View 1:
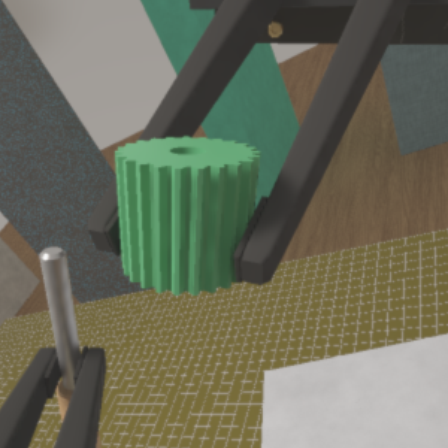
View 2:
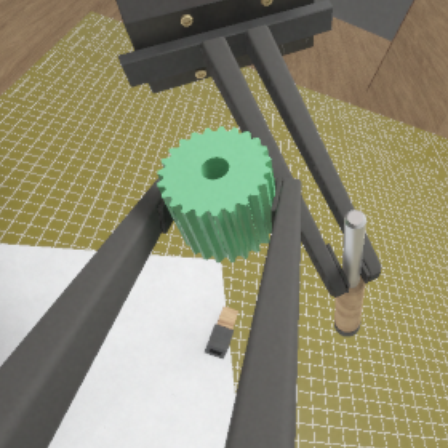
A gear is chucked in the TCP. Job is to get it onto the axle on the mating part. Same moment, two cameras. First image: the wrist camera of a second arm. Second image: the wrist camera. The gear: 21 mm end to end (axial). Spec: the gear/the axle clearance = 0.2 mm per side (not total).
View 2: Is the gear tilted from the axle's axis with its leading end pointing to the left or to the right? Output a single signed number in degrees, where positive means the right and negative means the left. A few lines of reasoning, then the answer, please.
Leading end at [231, 218]
20 mm back along its center line: [216, 172]
If it were straight, that would be at [216, 172]
The difference has a component of 0.0 px to the right
At about 4.59 px/mm, that's 0.0 / 4.59 = 0.0 mm
Its rear end leans asin(0.0 / 20) = 0° that way
So: 0
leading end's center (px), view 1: [185, 265]
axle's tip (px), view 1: [52, 250]
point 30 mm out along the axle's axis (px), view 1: [27, 100]
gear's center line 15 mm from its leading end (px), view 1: [186, 188]
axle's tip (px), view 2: [355, 217]
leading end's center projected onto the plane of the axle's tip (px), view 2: [232, 223]
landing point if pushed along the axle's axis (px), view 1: [184, 275]
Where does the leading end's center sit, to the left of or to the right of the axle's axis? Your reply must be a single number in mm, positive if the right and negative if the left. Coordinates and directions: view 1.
27.6
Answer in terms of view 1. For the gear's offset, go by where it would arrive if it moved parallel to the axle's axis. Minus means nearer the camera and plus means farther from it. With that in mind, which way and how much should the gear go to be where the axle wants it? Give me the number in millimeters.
+16.4 mm
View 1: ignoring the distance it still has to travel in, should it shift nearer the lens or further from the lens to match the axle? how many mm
further from the lens, 16.4 mm
